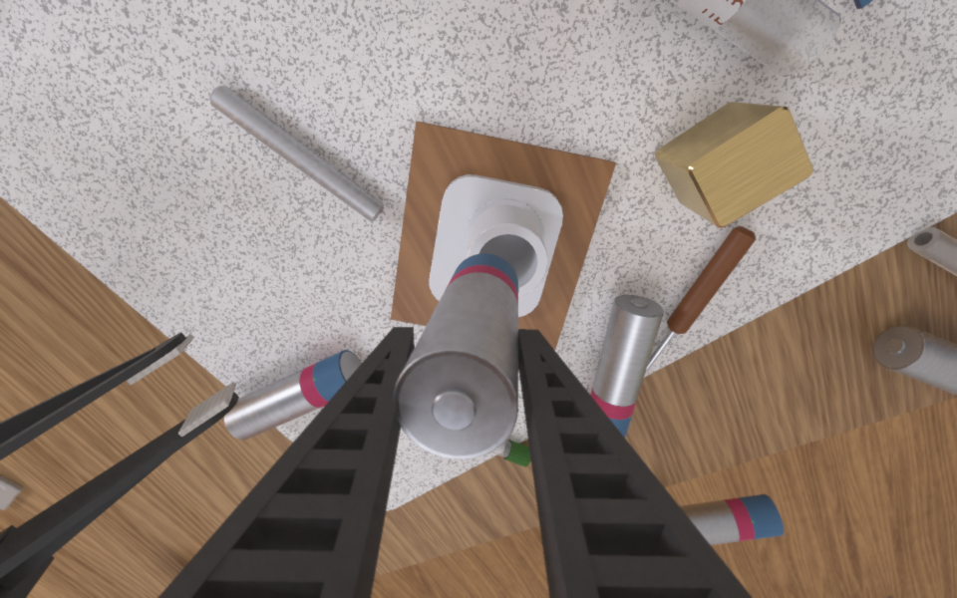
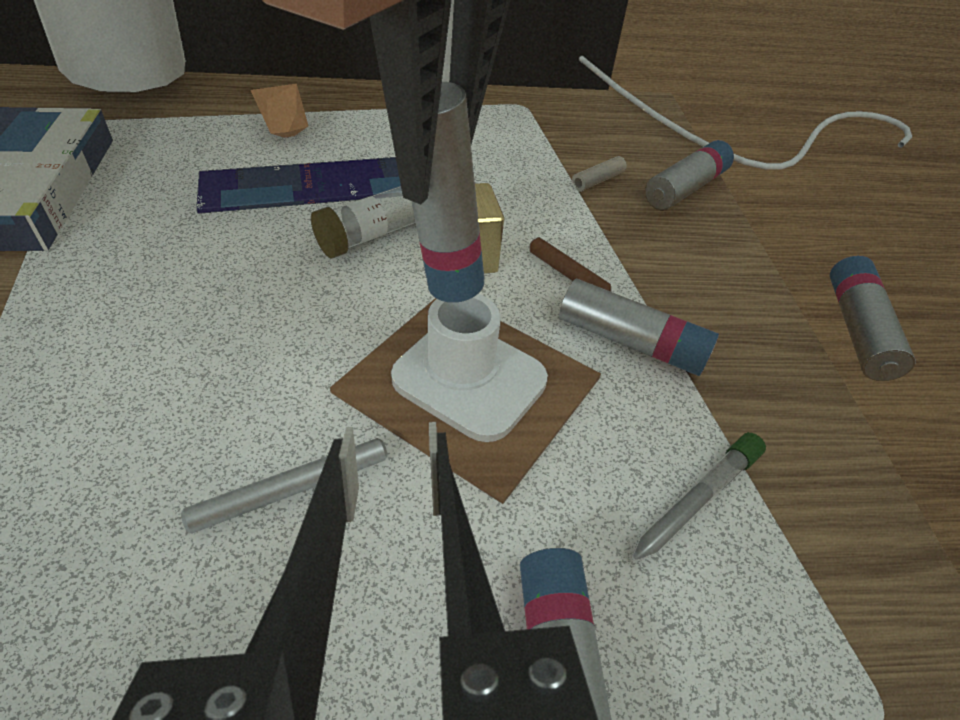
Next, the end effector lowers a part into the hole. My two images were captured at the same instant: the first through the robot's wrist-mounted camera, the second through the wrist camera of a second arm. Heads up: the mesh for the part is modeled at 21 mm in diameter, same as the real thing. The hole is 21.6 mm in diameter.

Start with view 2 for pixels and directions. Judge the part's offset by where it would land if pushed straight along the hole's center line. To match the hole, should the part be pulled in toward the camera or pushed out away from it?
Pushed out
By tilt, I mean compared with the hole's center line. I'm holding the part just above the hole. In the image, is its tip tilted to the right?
Yes
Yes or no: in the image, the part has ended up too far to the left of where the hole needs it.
Yes
